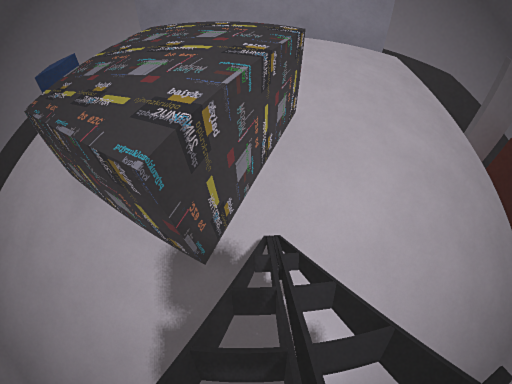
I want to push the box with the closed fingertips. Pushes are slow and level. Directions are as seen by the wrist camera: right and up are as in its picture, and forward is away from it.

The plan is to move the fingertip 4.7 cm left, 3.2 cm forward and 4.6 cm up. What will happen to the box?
It slides along with almost no turn.

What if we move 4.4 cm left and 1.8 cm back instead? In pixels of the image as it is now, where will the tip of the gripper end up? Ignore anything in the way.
[190, 245]

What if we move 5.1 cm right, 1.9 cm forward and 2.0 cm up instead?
[340, 203]

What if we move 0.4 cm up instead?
[271, 233]
